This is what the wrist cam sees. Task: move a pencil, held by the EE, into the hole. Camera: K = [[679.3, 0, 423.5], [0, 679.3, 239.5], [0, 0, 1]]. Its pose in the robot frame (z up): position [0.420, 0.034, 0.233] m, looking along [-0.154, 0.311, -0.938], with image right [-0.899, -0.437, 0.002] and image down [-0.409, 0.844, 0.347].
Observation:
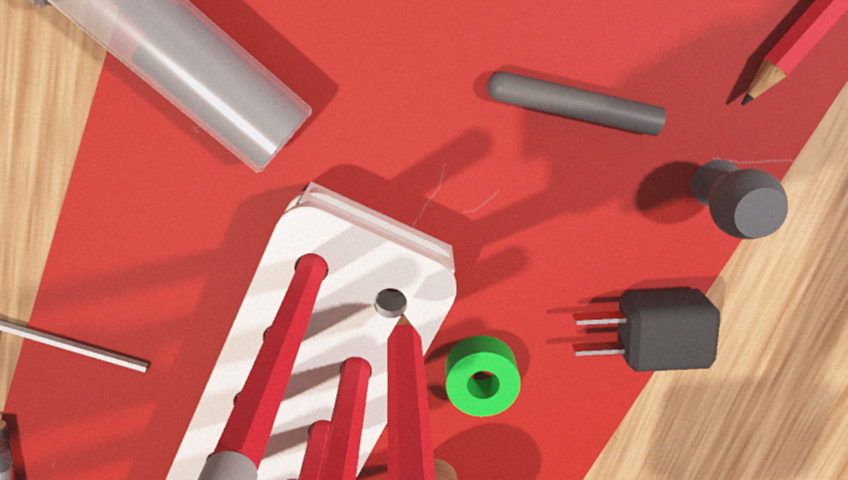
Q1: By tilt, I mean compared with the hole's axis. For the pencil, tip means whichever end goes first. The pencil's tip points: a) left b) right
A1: a
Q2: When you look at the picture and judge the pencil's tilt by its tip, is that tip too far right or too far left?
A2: The tip is too far left.
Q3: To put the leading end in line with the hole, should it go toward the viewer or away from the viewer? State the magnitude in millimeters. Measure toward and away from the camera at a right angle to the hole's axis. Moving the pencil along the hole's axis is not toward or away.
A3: away, 0.8 mm
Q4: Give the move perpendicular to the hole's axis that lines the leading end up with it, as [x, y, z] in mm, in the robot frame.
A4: [3.7, 2.3, 0.0]
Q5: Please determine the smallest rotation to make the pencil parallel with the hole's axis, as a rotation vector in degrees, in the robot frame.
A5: [0, 3, 0]
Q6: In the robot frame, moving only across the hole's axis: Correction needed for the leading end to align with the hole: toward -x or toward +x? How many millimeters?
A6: +x, 3.7 mm
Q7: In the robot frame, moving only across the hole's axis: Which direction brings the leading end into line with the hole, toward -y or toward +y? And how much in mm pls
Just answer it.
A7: +y, 2.3 mm
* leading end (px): x=402, y=314
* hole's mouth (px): x=390, y=303
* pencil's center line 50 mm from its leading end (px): x=407, y=407
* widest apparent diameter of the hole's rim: 34 px
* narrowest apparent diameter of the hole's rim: 31 px
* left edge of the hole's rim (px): x=373, y=302
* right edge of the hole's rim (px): x=407, y=304
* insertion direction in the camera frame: [0.00, -0.35, 0.94]
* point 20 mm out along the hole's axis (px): x=387, y=331
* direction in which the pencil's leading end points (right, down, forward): [-0.05, -0.36, 0.93]
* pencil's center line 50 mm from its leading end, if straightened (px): x=397, y=404
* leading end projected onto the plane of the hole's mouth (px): x=403, y=302
